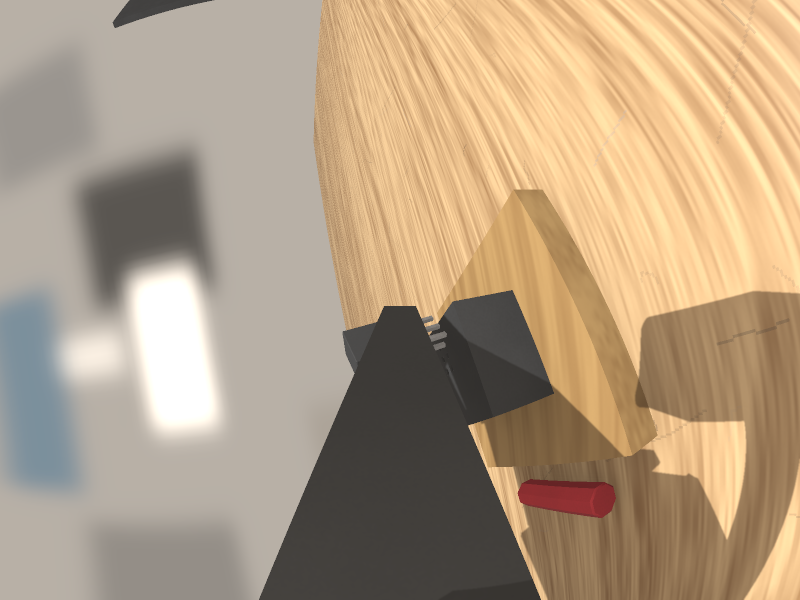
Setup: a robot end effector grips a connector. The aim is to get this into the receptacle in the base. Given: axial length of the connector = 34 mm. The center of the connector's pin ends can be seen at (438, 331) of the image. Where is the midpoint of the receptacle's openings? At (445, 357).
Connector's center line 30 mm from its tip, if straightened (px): (360, 347)
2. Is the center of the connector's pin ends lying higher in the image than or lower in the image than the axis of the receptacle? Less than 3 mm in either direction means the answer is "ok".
Higher
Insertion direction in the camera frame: [0.95, -0.17, 0.27]
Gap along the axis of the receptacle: 2.4 mm
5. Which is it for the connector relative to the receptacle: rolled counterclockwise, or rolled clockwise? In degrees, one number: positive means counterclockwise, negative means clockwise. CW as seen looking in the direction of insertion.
29
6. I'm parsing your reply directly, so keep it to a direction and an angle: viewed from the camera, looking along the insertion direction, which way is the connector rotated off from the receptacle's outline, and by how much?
counterclockwise 29°
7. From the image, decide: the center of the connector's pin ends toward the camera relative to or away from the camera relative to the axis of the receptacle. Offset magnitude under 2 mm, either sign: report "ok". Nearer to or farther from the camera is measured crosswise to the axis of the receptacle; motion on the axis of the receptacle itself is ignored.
Toward
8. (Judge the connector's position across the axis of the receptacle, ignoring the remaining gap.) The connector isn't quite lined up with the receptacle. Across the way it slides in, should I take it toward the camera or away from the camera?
away
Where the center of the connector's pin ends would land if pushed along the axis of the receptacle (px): (444, 329)
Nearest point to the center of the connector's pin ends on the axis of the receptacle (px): (439, 359)
